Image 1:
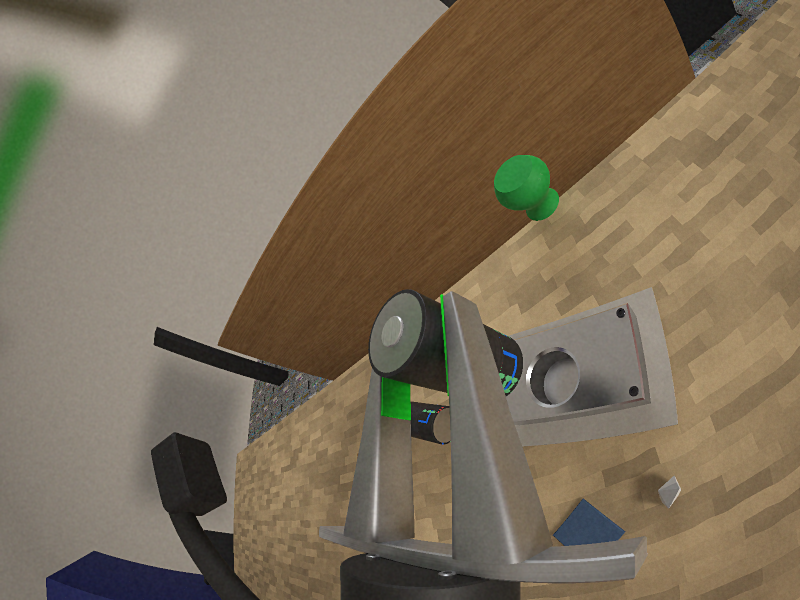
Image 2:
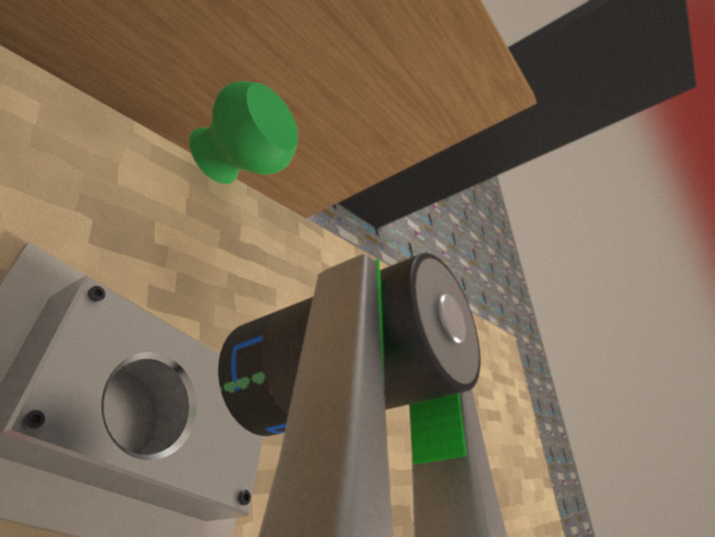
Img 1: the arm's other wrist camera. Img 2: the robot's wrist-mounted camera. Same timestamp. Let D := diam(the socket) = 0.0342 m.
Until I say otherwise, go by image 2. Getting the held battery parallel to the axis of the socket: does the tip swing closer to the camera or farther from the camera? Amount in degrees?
0°
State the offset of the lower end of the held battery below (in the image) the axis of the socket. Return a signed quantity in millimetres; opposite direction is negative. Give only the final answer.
2.4
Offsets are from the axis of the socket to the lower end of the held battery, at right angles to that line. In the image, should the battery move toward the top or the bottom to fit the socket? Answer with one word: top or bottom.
top
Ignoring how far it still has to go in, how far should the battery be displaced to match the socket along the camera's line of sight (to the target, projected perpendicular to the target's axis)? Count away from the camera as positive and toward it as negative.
+5.8 mm
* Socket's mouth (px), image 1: [552, 377]
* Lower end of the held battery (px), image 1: [494, 367]
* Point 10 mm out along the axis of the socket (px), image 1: [545, 374]
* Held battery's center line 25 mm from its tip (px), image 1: [460, 356]
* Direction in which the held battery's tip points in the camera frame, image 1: [0.77, 0.34, 0.53]
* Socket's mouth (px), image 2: [152, 404]
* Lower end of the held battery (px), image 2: [262, 377]
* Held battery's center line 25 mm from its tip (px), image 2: [328, 356]
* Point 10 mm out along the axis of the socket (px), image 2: [170, 398]
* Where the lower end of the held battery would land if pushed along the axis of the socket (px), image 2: [140, 415]
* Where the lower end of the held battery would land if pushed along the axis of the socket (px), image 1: [548, 386]
